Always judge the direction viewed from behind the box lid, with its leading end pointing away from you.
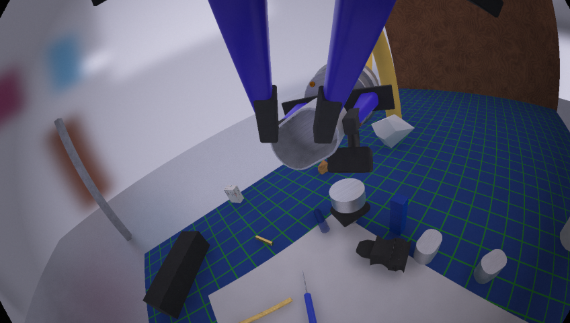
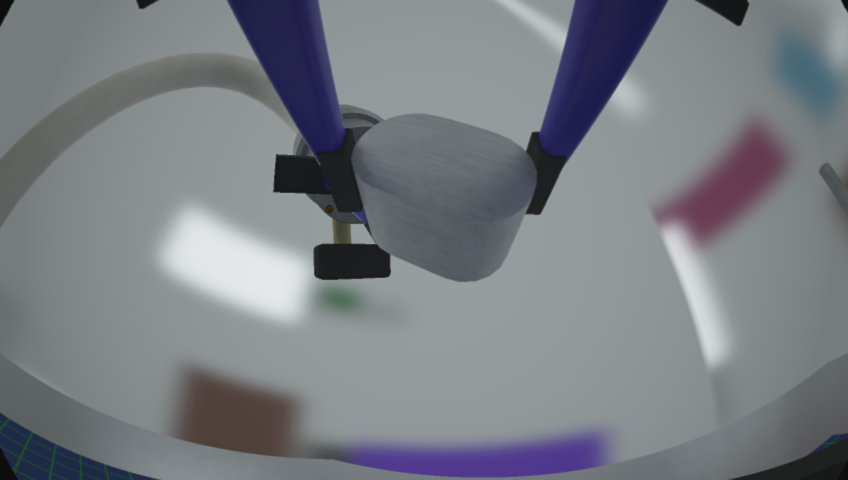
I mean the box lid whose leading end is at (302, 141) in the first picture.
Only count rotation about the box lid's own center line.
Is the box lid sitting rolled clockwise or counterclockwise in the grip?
clockwise
